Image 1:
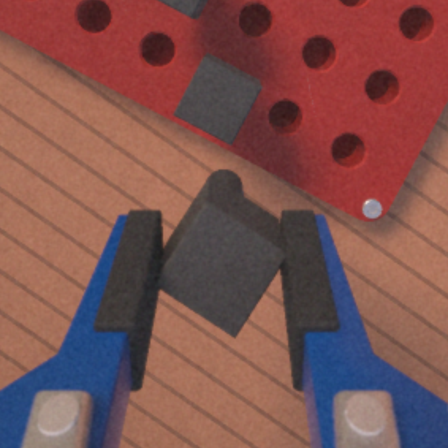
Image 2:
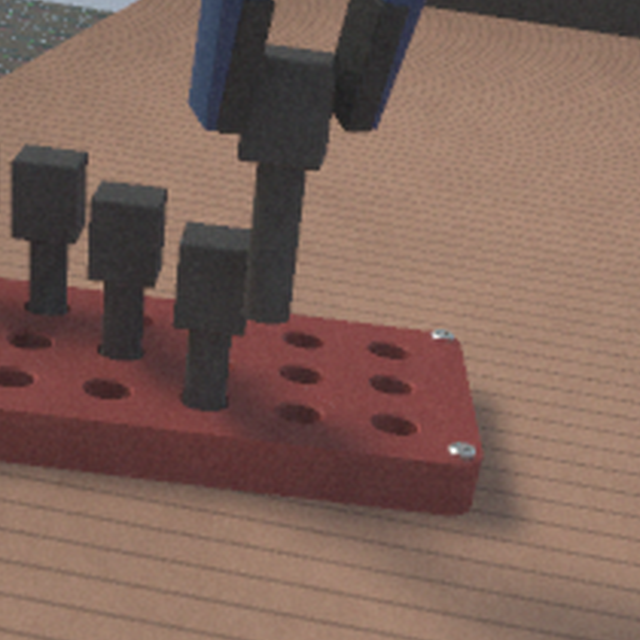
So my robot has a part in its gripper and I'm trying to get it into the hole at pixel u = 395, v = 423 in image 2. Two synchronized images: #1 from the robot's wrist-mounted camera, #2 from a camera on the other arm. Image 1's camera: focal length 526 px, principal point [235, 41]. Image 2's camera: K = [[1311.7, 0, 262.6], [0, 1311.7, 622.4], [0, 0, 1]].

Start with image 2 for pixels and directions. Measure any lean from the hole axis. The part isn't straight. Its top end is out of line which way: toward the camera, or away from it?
away

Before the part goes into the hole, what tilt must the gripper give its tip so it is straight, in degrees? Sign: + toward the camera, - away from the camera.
-3°

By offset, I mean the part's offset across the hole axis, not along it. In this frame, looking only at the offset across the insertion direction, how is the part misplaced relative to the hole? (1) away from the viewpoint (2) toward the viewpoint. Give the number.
2

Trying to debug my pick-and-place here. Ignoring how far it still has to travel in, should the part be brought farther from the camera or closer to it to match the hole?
Farther
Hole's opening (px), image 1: [348, 151]
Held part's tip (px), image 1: [223, 188]
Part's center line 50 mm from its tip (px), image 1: [221, 260]
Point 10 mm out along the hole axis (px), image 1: [355, 158]
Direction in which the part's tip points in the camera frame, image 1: [-0.01, 0.02, 1.00]
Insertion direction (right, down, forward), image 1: [0.00, -0.03, 1.00]
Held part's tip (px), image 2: [266, 316]
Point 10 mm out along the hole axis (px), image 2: [402, 386]
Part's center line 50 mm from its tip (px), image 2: [291, 76]
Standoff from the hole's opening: 32 mm
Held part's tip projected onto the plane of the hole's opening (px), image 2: [251, 445]
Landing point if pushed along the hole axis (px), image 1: [225, 159]

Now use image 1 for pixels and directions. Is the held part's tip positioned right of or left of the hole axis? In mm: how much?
Left, 41 mm

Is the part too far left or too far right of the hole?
left
